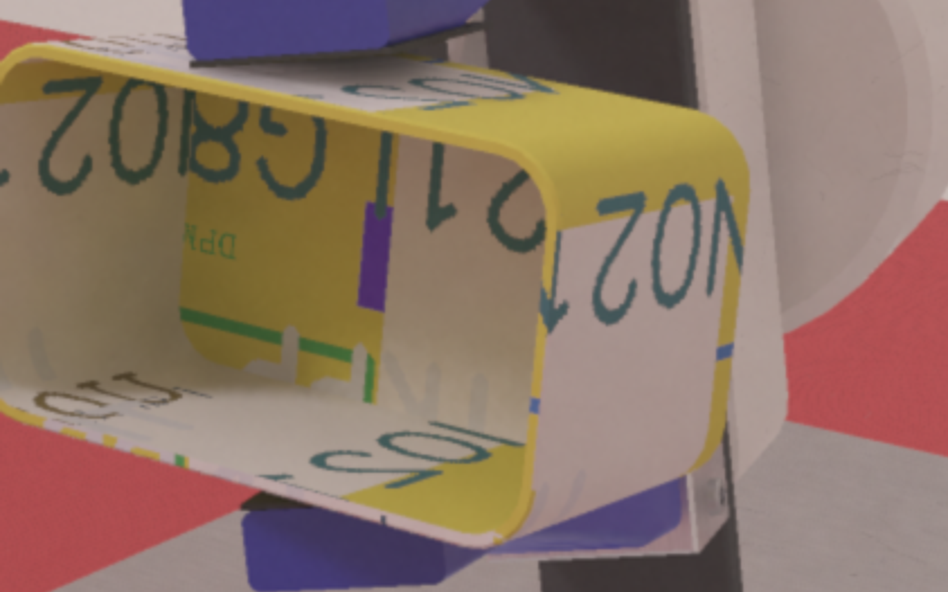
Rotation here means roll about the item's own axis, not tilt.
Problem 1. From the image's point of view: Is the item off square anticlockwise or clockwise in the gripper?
clockwise
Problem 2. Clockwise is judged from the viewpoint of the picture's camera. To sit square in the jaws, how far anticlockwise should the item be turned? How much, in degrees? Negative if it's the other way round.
11
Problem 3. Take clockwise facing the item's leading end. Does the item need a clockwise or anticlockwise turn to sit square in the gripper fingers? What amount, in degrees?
anticlockwise, 11°
